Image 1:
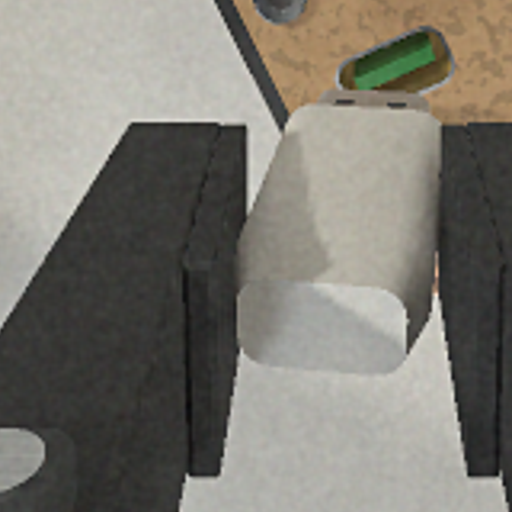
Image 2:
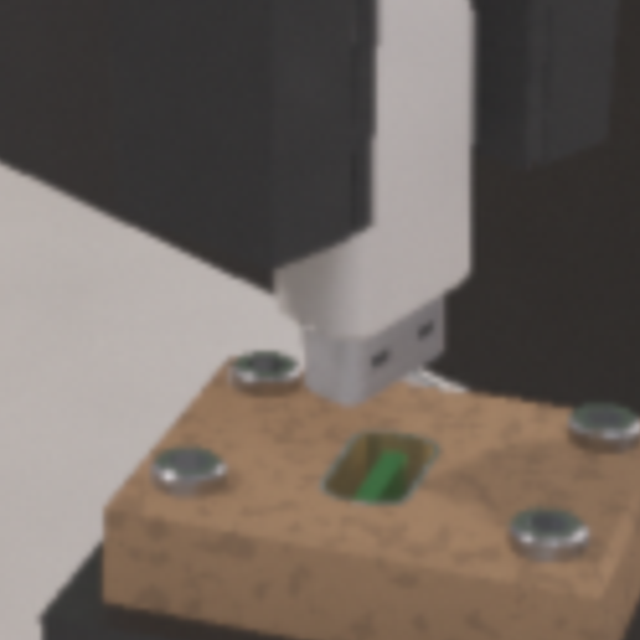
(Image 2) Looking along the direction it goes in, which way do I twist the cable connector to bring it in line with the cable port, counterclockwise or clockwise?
Twist it 25° counterclockwise.

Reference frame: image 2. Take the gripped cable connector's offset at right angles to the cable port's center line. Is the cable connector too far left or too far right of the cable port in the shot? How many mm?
Left, 0.8 mm

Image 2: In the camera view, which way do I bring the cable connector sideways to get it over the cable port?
To the right

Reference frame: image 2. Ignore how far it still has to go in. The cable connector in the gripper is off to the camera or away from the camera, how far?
To the camera, 3.0 mm.

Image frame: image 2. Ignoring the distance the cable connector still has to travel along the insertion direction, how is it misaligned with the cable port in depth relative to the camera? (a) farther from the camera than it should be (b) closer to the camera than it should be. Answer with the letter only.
b

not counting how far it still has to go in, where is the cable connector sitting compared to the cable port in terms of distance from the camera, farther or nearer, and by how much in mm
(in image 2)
nearer, 3.0 mm

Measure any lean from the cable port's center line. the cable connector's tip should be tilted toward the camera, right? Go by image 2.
yes

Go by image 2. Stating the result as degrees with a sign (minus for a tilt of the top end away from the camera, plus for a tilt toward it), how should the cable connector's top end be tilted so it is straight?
-9°
